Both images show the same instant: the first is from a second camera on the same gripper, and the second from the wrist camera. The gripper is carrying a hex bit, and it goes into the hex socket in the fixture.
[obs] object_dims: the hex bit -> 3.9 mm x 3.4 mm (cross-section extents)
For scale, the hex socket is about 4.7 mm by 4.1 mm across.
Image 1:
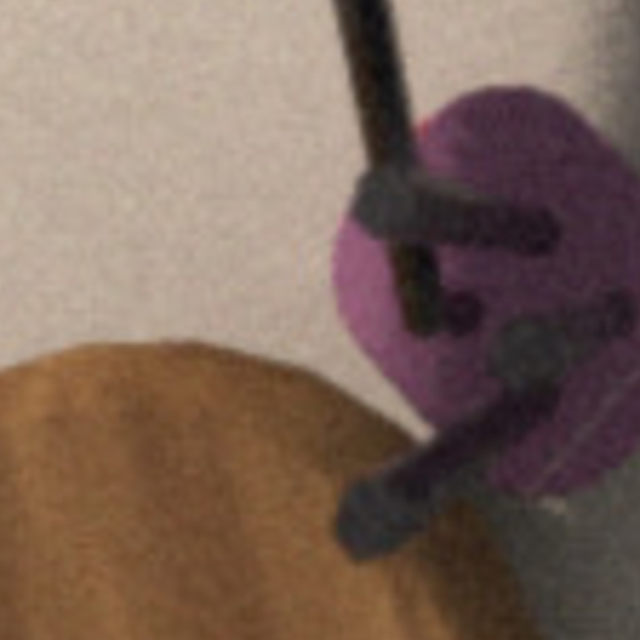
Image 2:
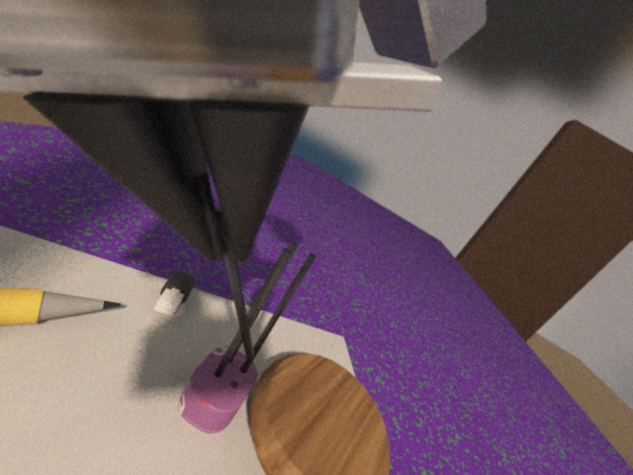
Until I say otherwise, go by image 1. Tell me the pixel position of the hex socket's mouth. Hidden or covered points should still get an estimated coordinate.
(461, 313)
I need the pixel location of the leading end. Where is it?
(426, 320)
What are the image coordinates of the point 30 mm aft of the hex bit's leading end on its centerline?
(382, 97)
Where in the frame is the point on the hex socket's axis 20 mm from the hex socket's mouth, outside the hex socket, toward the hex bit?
(427, 319)
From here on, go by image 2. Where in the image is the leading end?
(250, 357)
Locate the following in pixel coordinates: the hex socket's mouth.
(234, 384)
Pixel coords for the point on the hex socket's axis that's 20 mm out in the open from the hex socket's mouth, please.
(250, 357)
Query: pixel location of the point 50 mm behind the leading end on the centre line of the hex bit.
(235, 285)
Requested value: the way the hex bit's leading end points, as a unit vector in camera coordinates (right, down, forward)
[-0.04, 0.80, 0.60]
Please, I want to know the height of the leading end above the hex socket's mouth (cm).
2.02 cm
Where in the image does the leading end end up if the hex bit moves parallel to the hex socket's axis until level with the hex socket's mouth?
(234, 384)
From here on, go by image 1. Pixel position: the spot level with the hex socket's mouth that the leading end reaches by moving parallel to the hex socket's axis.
(461, 314)
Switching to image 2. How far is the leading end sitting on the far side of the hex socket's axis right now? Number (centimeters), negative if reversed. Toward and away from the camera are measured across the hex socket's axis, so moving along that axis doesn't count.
0.00
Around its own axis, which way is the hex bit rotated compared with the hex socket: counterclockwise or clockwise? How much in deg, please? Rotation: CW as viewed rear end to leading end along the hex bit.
Unclear from this view: probably between 5° clockwise and 27° counterclockwise. I'd look again from closer, or from another side.
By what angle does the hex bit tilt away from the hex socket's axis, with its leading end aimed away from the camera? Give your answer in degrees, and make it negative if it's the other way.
22
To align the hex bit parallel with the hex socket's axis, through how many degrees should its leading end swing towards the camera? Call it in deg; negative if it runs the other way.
22
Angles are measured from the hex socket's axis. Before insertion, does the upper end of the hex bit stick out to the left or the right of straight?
left
